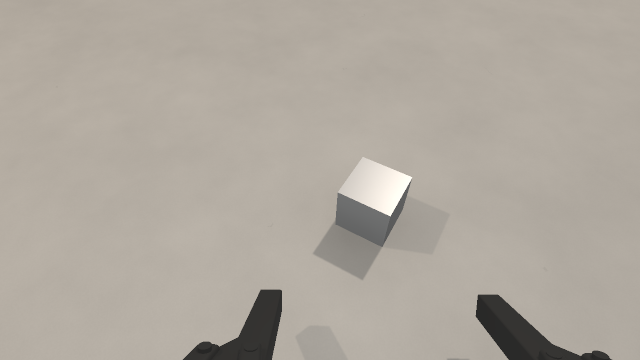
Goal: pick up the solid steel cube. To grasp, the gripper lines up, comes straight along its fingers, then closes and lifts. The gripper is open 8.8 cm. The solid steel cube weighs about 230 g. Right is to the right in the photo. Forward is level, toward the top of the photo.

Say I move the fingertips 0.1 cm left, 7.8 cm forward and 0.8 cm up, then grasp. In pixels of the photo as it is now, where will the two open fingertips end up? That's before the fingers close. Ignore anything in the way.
(288, 162) and (443, 165)

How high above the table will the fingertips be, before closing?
3.2 cm

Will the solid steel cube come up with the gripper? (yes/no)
no

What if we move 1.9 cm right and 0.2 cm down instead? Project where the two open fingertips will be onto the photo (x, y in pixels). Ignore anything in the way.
(324, 303) and (517, 307)
